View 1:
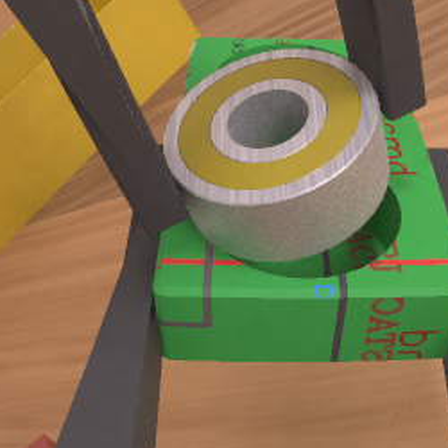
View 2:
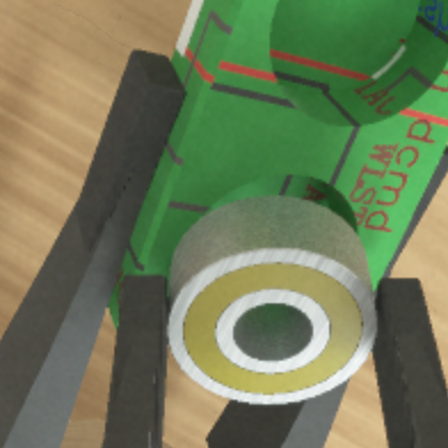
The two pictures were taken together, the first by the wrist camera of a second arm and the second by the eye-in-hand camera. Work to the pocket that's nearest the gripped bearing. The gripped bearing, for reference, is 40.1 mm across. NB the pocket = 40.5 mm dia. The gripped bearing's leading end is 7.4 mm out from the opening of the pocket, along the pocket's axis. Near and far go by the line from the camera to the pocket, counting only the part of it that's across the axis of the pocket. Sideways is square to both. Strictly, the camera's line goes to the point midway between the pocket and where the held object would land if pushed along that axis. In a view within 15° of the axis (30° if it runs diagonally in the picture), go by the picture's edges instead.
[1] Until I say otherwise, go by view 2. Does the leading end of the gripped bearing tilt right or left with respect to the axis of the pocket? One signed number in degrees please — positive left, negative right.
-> -17
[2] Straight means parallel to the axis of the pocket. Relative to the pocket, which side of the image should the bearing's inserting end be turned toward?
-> Left
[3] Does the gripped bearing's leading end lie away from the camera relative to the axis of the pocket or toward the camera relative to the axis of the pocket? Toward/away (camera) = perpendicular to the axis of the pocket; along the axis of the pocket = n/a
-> toward
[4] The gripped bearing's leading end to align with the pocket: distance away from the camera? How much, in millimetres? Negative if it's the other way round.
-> +2.4
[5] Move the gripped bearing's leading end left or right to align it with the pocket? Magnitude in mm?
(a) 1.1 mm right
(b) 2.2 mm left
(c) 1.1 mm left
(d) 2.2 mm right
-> d
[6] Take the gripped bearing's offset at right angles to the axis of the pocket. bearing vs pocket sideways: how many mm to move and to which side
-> 2.2 mm, right
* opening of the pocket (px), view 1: (302, 206)
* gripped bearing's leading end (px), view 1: (287, 177)
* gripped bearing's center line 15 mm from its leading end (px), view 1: (269, 122)
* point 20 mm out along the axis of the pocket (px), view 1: (307, 123)
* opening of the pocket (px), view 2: (270, 259)
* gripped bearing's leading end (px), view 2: (269, 277)
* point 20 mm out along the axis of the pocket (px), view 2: (306, 317)
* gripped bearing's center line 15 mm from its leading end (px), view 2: (272, 328)
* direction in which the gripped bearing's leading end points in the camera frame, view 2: [0.00, -0.62, 0.79]
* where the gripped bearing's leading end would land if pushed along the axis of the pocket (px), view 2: (257, 257)
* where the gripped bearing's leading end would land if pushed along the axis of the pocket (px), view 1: (285, 206)
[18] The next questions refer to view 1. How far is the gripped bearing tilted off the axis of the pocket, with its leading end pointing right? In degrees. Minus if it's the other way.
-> +15
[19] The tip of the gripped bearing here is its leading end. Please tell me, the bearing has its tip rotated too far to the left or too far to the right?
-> Too far to the right.
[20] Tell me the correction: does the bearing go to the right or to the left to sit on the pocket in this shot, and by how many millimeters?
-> To the right, 3.3 millimeters
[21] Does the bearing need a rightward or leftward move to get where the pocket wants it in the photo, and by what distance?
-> Rightward, 3.3 mm
